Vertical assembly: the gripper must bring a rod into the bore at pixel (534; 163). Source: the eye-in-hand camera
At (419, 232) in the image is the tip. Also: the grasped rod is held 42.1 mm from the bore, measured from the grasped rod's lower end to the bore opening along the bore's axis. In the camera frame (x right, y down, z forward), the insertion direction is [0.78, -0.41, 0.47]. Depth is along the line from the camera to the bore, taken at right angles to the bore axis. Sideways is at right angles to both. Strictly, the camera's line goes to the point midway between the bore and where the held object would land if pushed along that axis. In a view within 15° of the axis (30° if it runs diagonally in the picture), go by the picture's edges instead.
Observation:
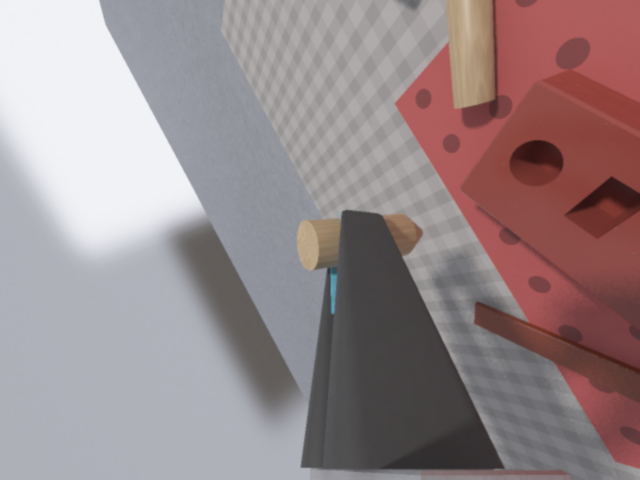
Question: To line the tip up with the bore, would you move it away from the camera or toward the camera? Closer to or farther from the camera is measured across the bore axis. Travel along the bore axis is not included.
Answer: toward
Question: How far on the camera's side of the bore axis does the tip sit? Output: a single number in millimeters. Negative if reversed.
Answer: -38.2
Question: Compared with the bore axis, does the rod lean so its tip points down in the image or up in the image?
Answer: down
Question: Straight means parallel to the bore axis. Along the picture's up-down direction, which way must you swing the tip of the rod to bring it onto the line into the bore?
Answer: Upward
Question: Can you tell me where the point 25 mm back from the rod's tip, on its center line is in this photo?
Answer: (378, 237)
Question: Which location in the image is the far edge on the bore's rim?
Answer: (514, 177)
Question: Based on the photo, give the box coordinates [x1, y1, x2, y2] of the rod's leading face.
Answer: [415, 227, 423, 237]
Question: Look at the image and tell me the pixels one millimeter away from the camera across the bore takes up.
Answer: 2.5
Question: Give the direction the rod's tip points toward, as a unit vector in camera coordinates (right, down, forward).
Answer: [0.89, -0.09, 0.46]
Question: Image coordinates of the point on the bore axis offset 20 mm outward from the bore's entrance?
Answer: (513, 178)
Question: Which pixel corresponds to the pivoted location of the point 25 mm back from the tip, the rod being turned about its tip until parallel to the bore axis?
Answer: (384, 255)
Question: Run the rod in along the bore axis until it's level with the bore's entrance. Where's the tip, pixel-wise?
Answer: (466, 202)
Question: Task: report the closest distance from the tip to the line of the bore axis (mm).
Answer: 38.3
